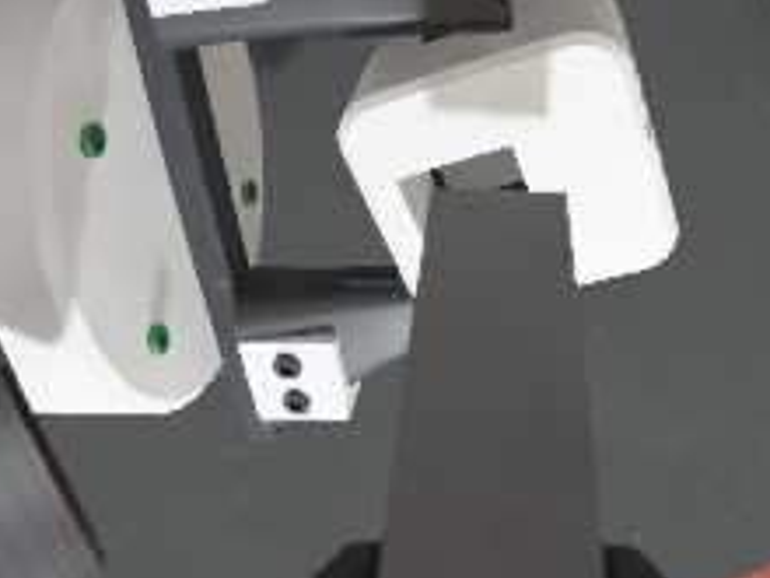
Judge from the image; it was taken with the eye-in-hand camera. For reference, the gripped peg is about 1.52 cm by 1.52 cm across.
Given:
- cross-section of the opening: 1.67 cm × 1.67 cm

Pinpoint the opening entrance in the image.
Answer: (473, 213)

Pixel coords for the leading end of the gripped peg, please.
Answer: (497, 247)

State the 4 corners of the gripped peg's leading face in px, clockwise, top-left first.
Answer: (430, 189), (567, 191), (559, 302), (433, 300)

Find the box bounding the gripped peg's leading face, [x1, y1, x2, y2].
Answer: [430, 189, 567, 302]

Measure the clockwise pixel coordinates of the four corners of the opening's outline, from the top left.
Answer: (394, 180), (512, 144), (550, 247), (439, 277)

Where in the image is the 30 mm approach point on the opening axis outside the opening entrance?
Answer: (456, 344)

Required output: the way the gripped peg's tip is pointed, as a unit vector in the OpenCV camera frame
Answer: [0.01, -0.72, 0.69]

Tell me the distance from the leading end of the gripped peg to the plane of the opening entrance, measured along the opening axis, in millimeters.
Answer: 19.5 mm

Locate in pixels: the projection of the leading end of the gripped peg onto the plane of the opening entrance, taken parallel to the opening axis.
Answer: (504, 172)

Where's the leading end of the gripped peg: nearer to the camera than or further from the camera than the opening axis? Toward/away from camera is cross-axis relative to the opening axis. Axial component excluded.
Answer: Nearer

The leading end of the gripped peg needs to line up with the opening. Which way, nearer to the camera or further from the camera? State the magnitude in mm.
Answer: Further, 6.8 mm

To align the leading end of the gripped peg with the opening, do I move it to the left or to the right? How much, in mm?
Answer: Left, 3.4 mm

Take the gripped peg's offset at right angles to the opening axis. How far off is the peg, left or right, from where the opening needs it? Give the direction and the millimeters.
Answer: 3.4 mm right

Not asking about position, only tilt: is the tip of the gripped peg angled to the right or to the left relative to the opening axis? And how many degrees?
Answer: Left, 2.0 degrees

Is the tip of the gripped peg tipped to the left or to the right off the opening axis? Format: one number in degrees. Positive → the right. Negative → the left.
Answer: -2.0

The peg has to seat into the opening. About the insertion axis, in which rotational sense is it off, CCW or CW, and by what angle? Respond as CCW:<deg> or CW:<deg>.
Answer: CW:20.2

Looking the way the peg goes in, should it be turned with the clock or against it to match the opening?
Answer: Against it
